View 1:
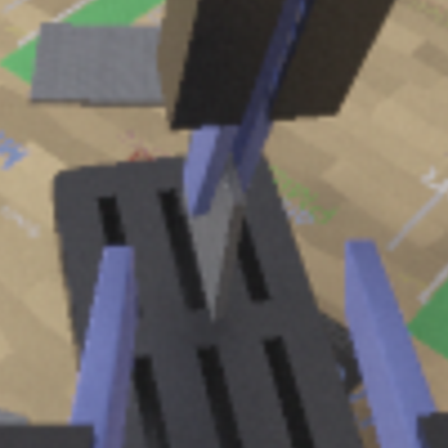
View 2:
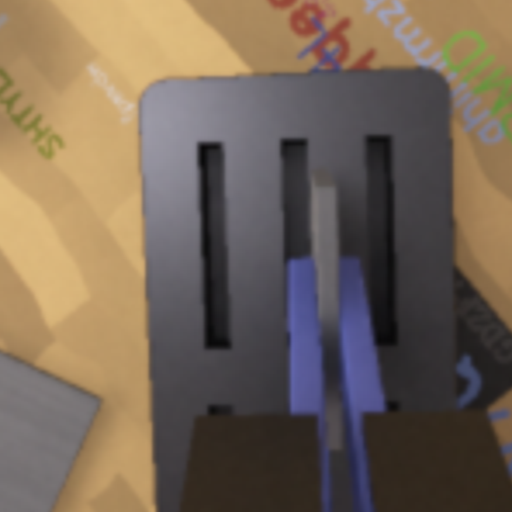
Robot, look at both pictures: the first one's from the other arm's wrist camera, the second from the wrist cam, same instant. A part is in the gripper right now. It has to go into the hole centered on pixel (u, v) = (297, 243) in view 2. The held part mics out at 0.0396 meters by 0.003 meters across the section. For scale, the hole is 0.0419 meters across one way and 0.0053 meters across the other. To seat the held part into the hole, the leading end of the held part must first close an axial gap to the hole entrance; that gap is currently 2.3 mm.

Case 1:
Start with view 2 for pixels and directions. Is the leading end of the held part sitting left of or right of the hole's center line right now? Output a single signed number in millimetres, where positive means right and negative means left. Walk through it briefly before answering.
Leading end at [320, 269], hole at [297, 243]
Gap along the axis ≈ 2.3 mm
Pushed straight in, it lands at [320, 268]
Its miss has a component of 23.6 px right
Scale that way ≈ 5.02 px/mm
Offset = 23.6 / 5.02 = 4.7 mm
Final answer: 4.7
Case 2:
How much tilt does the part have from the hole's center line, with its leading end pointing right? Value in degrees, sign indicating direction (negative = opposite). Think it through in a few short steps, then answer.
Leading end at [320, 269]
30 mm back along its center line: [325, 297]
If it were straight, that would be at [324, 279]
The difference has a component of 1.7 px right
At about 6.04 px/mm, that's 1.7 / 6.04 = 0.3 mm
Its rear end leans asin(0.3 / 30) = 1° that way, so its leading end points left
Final answer: -1
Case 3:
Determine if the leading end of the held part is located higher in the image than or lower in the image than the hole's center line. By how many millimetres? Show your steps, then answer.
Leading end at [320, 269], hole at [297, 243]
Gap along the axis ≈ 2.3 mm
Pushed straight in, it lands at [320, 268]
Its miss has a component of 24.6 px down in the image
Scale that way ≈ 5.0 px/mm
Offset = 24.6 / 5.0 = 4.9 mm
Final answer: 4.9 mm lower
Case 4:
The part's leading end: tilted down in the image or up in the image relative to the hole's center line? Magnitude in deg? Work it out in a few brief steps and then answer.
Leading end at [320, 269]
30 mm back along its center line: [325, 297]
If it were straight, that would be at [324, 279]
The difference has a component of 18.8 px down in the image
At about 6.0 px/mm, that's 18.8 / 6.0 = 3.1 mm
Its rear end leans asin(3.1 / 30) = 6° that way, so its leading end points up in the image
Final answer: 6° up
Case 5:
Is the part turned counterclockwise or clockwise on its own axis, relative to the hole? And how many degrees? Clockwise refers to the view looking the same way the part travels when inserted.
0°
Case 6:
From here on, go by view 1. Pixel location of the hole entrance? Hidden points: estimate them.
[181, 247]
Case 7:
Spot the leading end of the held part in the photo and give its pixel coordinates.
[202, 254]
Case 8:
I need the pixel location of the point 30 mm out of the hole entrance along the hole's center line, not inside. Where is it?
[186, 167]
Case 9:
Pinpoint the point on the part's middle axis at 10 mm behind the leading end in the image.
[205, 232]
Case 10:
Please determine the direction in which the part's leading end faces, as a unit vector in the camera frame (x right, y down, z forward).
[-0.03, 0.54, 0.84]
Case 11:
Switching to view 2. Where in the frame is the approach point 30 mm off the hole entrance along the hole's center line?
[295, 249]
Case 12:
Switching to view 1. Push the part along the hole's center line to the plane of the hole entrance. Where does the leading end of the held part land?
[201, 259]
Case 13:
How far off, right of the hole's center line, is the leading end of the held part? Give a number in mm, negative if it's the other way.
5.7
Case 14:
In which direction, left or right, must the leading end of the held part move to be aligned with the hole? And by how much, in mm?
5.7 mm left
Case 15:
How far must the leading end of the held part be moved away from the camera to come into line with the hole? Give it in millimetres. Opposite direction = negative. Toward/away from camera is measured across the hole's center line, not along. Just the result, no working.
3.8
